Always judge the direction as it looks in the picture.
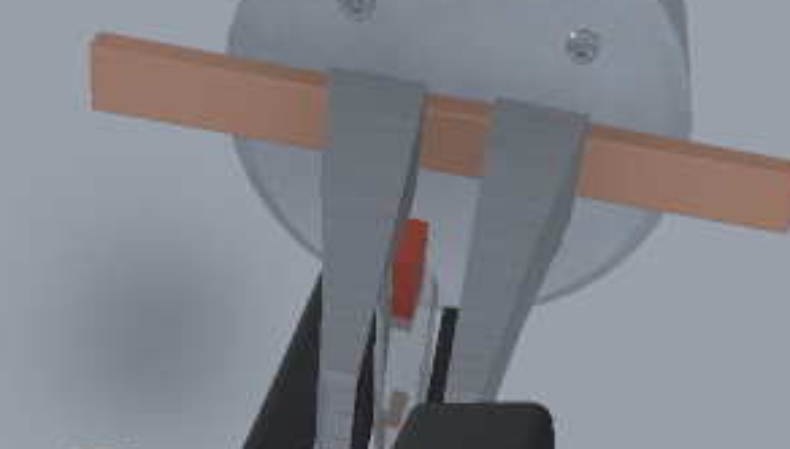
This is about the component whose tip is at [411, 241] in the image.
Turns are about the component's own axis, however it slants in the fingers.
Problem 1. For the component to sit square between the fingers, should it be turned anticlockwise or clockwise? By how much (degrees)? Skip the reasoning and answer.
6° anticlockwise
